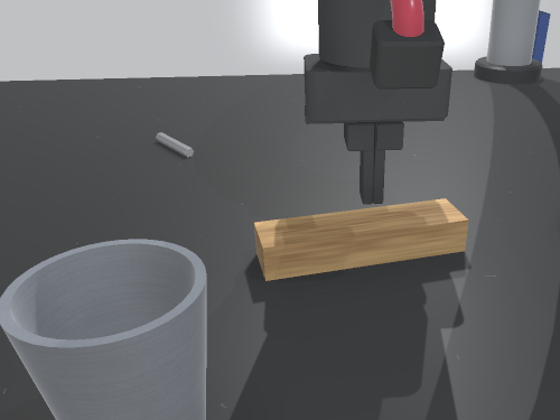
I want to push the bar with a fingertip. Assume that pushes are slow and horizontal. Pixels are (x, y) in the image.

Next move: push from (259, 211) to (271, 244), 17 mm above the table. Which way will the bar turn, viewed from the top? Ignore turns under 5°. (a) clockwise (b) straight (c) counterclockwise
c
